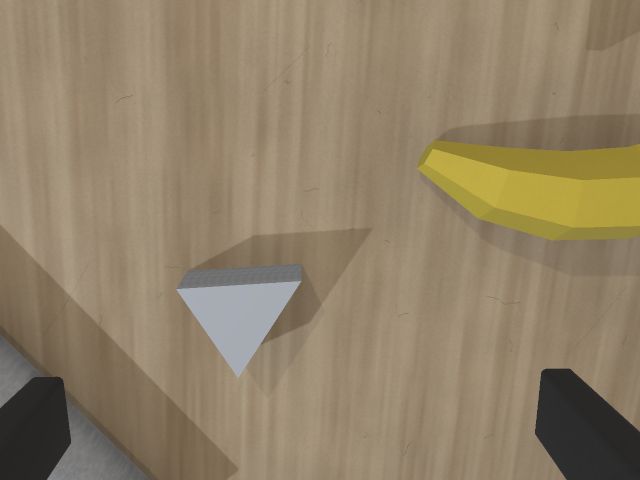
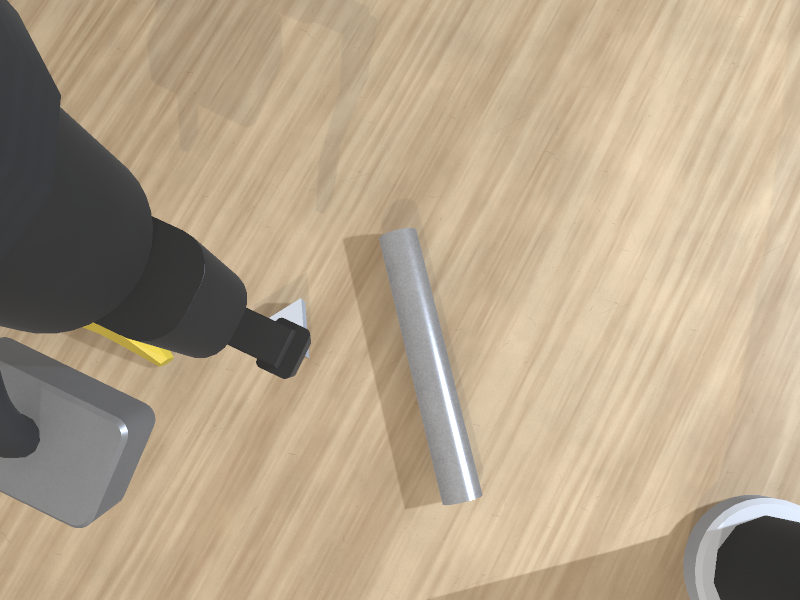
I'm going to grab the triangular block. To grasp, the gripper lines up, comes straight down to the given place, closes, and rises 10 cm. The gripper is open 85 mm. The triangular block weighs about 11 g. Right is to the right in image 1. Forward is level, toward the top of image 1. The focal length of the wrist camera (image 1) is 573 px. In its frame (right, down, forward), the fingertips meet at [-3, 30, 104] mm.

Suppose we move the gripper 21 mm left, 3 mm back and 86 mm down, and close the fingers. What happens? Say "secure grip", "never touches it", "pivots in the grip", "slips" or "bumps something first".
secure grip
